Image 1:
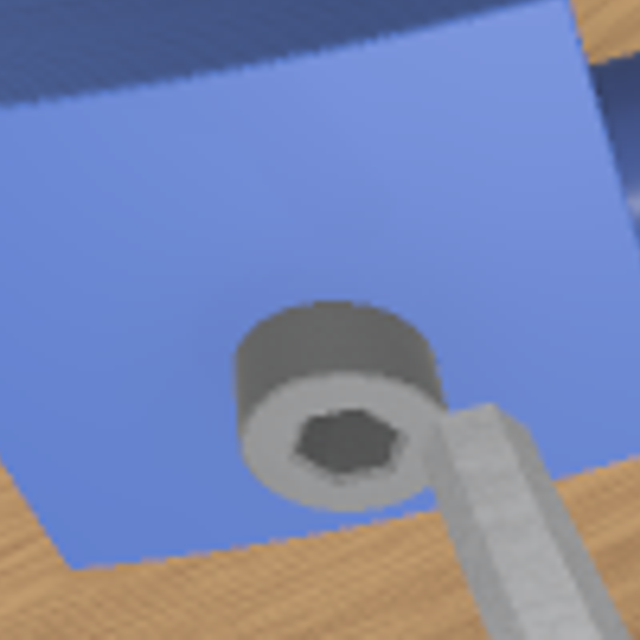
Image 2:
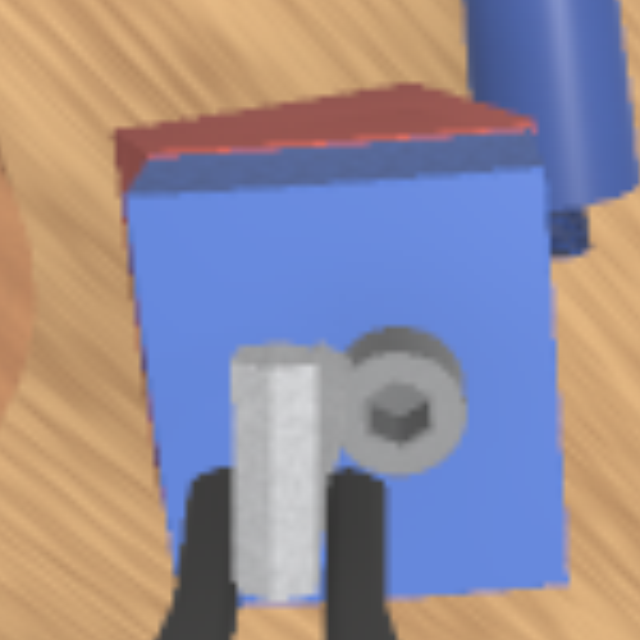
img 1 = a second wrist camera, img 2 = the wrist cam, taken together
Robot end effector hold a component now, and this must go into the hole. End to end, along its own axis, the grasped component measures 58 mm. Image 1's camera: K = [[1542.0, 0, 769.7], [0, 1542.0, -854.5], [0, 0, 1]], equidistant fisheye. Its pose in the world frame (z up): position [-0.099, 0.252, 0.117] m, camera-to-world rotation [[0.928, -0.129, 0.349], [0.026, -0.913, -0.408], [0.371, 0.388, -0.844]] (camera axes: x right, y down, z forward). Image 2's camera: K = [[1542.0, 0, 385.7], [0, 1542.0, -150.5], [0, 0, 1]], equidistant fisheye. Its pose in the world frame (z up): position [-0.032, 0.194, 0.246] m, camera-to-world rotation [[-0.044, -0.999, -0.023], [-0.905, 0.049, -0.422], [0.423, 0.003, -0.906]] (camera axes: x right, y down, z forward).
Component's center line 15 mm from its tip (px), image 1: (524, 561)
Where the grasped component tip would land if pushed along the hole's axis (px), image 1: (448, 353)
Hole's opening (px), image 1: (348, 447)

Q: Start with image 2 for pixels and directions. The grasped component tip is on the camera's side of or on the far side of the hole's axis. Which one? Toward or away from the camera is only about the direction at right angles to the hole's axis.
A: Camera's side

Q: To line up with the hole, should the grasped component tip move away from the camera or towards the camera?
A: Away

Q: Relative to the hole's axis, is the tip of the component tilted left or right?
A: Right

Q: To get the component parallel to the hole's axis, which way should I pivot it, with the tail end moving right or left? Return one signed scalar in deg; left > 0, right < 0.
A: -2
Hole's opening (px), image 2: (397, 416)

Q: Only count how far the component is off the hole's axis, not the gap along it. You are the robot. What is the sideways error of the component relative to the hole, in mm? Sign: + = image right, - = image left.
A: -10.5 mm
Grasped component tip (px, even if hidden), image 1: (471, 436)
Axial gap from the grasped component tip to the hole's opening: 11.0 mm
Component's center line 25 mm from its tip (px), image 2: (303, 439)
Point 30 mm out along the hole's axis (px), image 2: (396, 515)
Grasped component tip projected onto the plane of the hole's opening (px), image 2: (324, 342)

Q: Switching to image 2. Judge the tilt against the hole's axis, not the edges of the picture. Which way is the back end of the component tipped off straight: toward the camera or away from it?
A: The back end is tipped toward the camera.

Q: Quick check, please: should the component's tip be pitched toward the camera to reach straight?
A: Yes
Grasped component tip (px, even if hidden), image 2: (320, 372)

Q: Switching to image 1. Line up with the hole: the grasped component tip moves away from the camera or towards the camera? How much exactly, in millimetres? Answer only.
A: 10.4 mm away

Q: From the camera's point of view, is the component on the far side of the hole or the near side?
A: The near side
